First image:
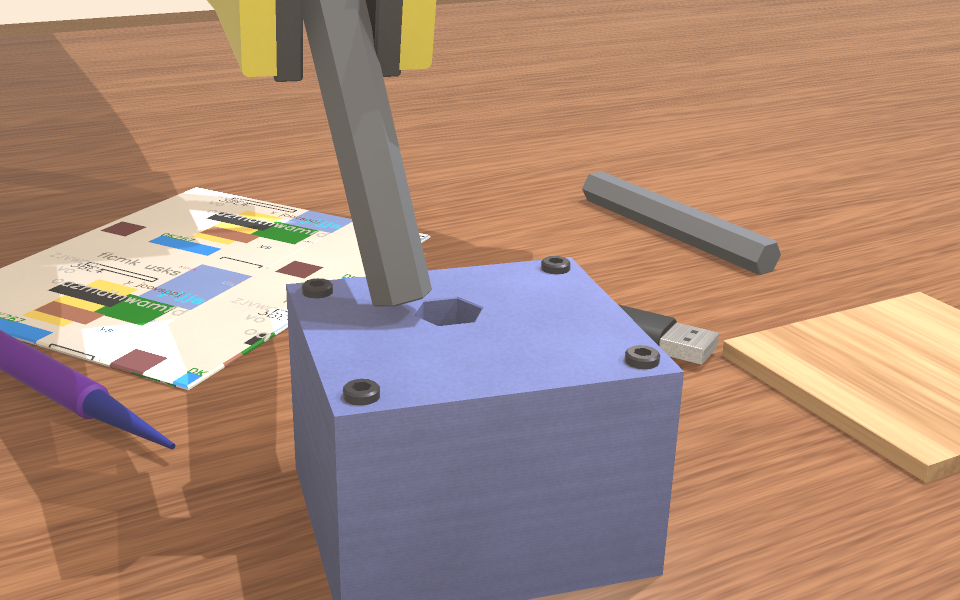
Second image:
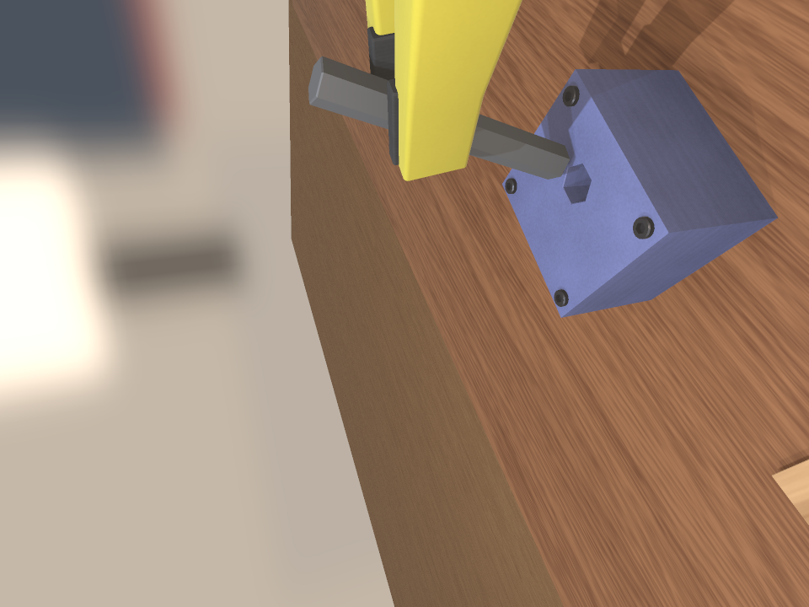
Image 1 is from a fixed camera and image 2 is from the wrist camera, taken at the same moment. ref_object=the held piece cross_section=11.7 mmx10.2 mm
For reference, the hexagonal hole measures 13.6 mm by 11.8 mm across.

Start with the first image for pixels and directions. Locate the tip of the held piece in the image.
(402, 298)

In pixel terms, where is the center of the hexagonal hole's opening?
(448, 310)

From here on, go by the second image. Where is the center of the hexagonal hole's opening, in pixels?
(576, 184)

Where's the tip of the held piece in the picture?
(557, 163)

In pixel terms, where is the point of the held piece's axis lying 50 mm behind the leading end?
(428, 119)

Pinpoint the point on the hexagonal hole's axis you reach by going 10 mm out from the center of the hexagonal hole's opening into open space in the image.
(550, 186)

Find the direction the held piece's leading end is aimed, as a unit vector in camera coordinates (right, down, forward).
[0.87, 0.10, 0.48]

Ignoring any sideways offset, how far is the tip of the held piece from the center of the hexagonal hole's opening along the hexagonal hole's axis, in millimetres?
3.4 mm

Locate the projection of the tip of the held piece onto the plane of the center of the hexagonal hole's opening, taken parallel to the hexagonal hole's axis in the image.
(565, 162)

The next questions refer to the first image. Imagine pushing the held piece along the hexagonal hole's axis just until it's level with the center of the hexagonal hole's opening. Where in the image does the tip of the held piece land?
(403, 315)

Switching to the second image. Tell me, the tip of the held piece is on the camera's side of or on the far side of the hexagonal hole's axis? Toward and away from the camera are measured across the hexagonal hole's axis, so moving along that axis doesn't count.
Far side

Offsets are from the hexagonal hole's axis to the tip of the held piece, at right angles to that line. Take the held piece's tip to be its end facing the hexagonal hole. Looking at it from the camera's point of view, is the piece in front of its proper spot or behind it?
behind

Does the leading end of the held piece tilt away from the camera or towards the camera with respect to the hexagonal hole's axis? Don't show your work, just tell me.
Away
